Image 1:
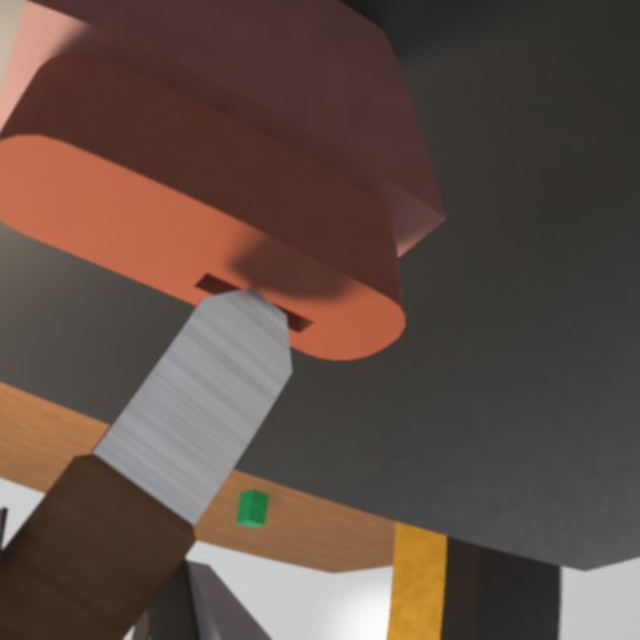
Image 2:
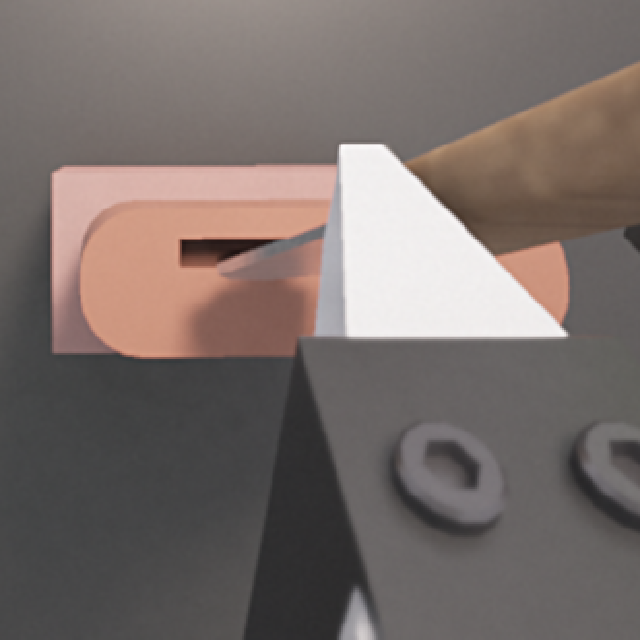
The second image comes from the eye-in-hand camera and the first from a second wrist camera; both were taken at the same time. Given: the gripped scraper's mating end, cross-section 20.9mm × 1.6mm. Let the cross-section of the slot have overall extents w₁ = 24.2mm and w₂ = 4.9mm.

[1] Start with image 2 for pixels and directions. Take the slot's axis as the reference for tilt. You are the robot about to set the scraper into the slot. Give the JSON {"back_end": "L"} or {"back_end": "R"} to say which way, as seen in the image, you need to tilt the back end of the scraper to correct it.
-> {"back_end": "L"}
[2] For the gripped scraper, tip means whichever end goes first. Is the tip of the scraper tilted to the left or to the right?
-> The tip is tilted to the left.
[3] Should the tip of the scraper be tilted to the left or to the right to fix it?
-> The tip should be tilted to the right.
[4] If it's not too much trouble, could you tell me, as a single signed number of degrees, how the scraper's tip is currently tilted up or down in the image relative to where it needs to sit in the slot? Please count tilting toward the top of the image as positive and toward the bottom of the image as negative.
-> -17°
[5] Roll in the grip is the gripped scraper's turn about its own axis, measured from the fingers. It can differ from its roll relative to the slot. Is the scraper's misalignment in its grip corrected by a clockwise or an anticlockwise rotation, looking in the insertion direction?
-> Clockwise
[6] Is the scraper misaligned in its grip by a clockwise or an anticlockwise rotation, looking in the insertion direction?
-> Anticlockwise
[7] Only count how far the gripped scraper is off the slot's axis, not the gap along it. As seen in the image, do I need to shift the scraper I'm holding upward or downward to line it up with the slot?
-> upward
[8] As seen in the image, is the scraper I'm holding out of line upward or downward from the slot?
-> downward
